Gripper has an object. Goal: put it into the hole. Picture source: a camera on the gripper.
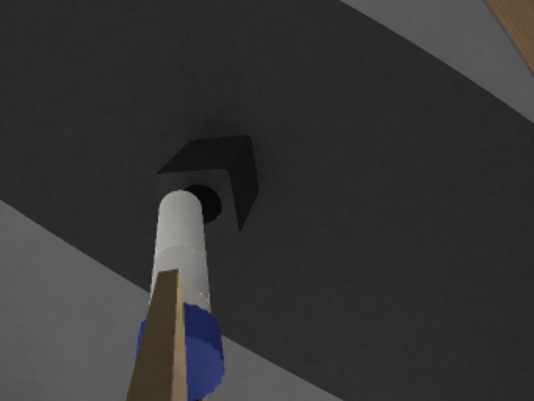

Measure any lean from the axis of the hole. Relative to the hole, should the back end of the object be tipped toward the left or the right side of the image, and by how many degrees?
Toward the left side, 18 degrees
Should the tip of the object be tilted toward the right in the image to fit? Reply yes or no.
yes
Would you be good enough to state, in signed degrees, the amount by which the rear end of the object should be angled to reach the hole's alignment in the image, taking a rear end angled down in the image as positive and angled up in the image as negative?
+3°
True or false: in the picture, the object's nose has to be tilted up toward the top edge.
True
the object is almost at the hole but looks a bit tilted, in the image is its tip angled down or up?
its tip is angled down.
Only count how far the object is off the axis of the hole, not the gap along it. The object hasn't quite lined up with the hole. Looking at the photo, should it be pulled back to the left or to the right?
It should be pulled back to the right.
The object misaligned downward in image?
No
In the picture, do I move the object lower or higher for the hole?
Move it lower in the picture.
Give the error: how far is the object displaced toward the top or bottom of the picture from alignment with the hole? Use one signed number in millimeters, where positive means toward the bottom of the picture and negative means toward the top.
-2.2 mm
